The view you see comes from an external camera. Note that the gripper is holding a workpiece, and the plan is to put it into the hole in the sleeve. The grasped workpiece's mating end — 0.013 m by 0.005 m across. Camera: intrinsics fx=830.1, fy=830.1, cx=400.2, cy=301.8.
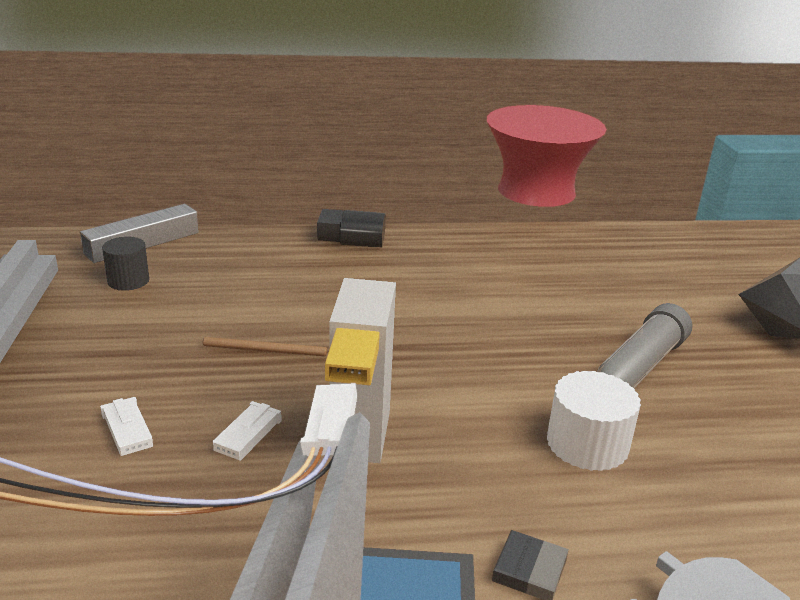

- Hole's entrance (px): (347, 374)
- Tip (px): (337, 390)
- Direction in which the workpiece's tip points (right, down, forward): [0.05, -0.50, 0.86]
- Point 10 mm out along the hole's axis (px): (343, 391)
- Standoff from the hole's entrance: 10.7 mm
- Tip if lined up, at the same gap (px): (342, 392)
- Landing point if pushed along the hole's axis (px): (342, 371)

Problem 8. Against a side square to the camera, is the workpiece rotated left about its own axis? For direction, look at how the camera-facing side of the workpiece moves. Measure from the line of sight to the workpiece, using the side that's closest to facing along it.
Yes

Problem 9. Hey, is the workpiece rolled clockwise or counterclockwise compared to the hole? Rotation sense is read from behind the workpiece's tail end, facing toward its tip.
Counterclockwise

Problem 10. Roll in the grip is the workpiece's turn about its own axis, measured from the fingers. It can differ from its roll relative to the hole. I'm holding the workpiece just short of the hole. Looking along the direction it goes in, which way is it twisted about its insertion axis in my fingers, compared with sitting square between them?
Clockwise

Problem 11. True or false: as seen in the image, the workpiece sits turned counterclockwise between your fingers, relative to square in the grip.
False

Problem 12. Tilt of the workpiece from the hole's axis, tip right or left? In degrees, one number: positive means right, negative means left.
-3

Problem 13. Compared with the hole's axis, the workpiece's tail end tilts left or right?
Right
